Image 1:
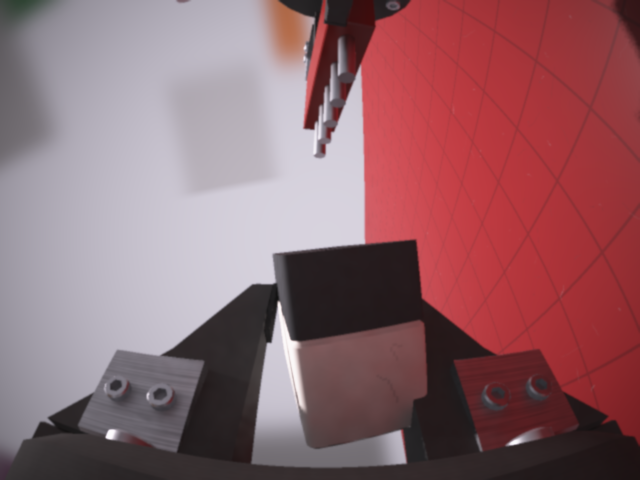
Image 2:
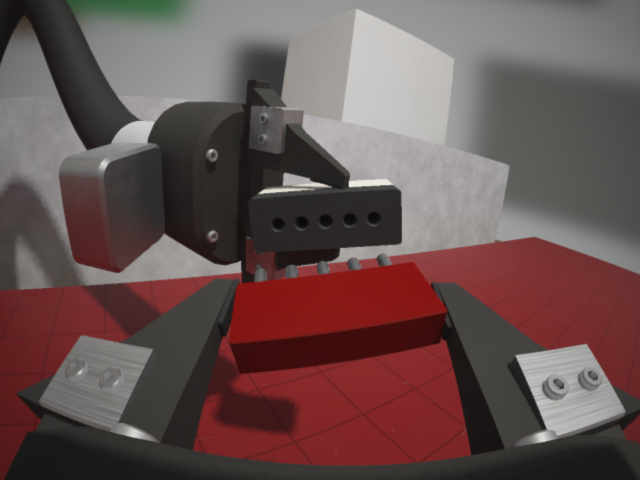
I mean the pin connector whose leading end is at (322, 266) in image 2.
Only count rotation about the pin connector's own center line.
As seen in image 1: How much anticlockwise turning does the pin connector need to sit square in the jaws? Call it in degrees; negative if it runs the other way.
+3
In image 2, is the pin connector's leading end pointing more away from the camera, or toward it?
Away
